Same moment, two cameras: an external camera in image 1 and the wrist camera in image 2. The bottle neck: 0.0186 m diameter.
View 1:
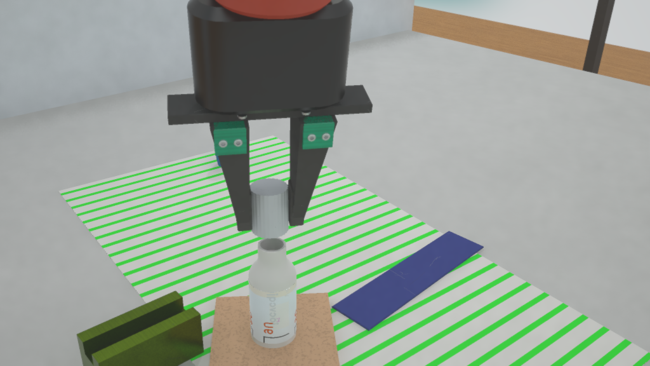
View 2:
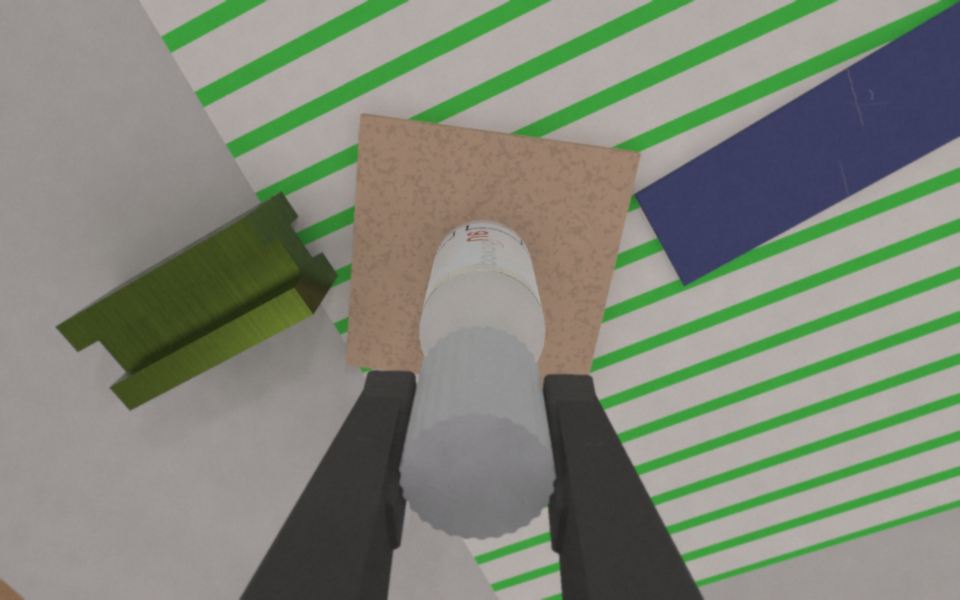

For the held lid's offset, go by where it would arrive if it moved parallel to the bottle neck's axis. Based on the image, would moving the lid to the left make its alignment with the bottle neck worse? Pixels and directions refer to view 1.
Yes
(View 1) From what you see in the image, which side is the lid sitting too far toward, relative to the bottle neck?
The left
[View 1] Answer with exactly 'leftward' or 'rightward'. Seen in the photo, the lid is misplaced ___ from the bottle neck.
leftward
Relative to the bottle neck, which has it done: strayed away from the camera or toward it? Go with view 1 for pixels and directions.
away
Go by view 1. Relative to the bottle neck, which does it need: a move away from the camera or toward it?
toward
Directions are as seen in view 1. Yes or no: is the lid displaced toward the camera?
No
